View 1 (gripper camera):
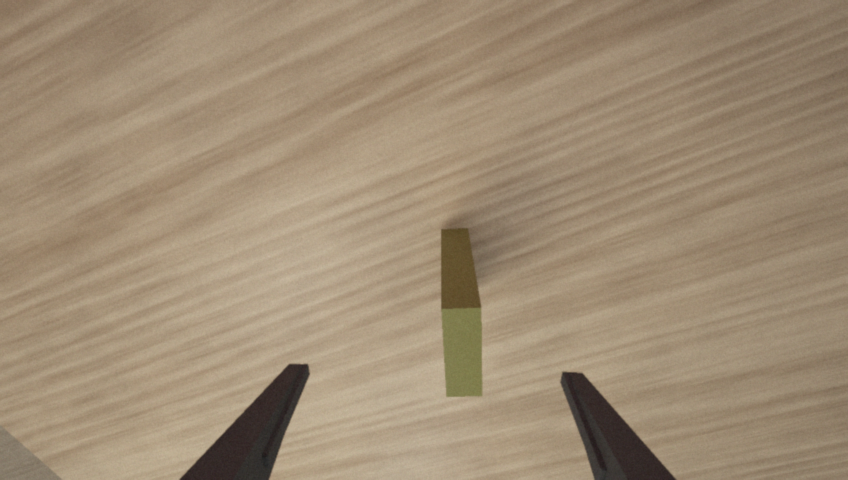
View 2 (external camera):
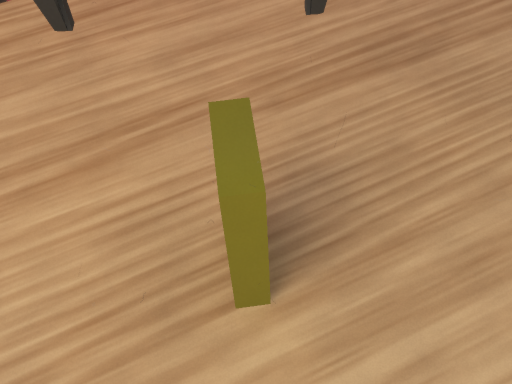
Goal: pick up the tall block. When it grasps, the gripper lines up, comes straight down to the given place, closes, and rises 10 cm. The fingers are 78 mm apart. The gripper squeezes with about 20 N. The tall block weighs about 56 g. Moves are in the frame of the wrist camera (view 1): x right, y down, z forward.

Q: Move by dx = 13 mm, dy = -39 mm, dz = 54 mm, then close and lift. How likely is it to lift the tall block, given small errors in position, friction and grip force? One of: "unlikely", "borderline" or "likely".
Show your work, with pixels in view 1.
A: Open fingertips: (373, 242) and (548, 246)
Their height above the table: 54 mm
Way in: clear.
Between the pads: nothing. They close 12 mm to the side of it.
Answer: unlikely
